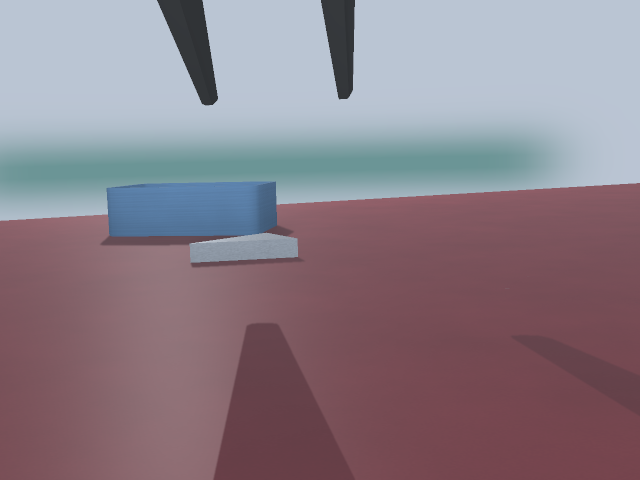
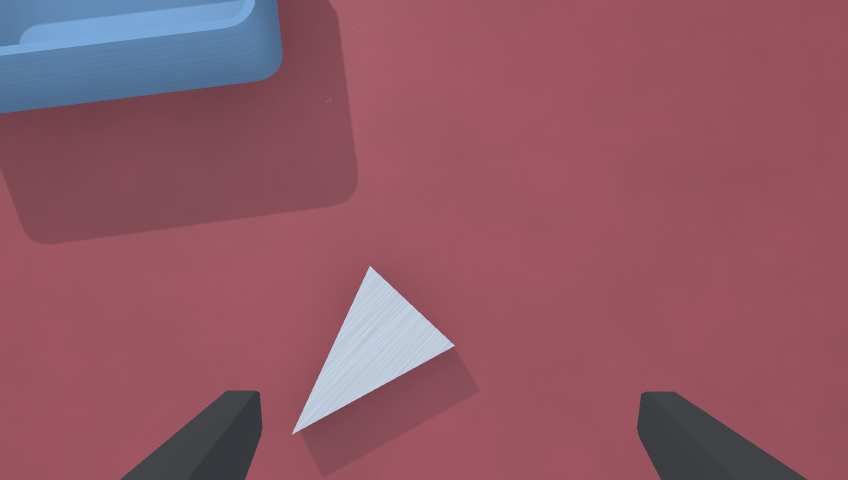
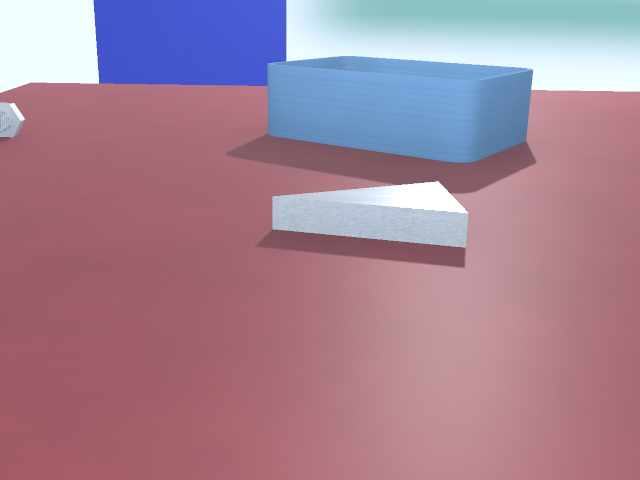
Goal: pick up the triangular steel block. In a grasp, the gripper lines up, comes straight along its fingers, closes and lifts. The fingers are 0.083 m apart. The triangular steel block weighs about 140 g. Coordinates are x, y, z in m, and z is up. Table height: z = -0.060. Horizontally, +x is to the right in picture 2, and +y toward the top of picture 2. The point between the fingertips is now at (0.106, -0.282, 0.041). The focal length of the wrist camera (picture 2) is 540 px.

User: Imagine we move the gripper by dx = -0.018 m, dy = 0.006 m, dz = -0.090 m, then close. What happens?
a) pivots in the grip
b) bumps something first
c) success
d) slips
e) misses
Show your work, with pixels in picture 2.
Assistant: Open fingertips: (282, 363) and (498, 364)
Their height above the table: 0.011 m
Way in: clear.
The fingers overlap it by 0.004 m from their tips.
They meet a corner or a slope.
That's too steep for friction to hold.
Answer: d
